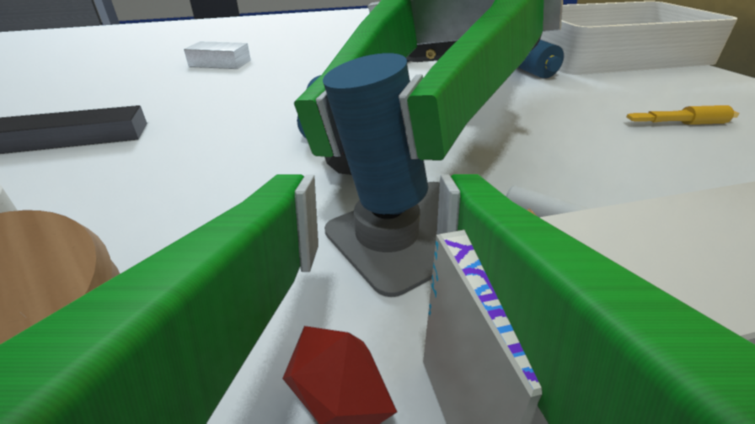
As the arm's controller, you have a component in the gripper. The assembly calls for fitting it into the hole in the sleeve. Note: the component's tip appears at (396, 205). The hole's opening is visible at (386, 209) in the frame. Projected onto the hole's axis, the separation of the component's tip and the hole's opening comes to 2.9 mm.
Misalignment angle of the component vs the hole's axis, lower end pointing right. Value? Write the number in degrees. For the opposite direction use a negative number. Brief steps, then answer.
Lower end at (396, 205)
30 mm back along its center line: (378, 130)
If it were straight, that would be at (399, 126)
The difference has a component of 20.2 px left
At about 3.23 px/mm, that's 20.2 / 3.23 = 6.3 mm
Its top leans asin(6.3 / 30) = 12° that way, so its lower end points right
Final answer: 12

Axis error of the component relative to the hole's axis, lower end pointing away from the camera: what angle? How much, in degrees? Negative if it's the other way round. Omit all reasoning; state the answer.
3

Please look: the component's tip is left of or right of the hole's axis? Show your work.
Lower end at (396, 205), hole at (386, 209)
Gap along the axis ≈ 2.9 mm
Pushed straight in, it lands at (396, 212)
Its miss has a component of 9.9 px right
Scale that way ≈ 2.77 px/mm
Offset = 9.9 / 2.77 = 3.6 mm
Final answer: right

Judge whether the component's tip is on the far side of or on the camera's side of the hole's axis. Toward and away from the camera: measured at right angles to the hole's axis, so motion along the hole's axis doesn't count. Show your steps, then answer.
Lower end at (396, 205), hole at (386, 209)
Gap along the axis ≈ 2.9 mm
Pushed straight in, it lands at (396, 212)
Its miss has a component of 2.4 px towards the camera
Scale that way ≈ 1.62 px/mm
Offset = 2.4 / 1.62 = 1.5 mm
Final answer: camera's side

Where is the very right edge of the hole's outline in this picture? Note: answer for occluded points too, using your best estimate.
(402, 209)

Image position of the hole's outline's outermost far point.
(387, 200)

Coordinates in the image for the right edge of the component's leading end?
(410, 203)

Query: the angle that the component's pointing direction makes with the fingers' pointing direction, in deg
90

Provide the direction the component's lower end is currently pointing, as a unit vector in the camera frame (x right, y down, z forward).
[0.22, 0.77, 0.61]

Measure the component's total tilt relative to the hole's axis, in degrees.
12

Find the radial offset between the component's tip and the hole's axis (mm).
3.8
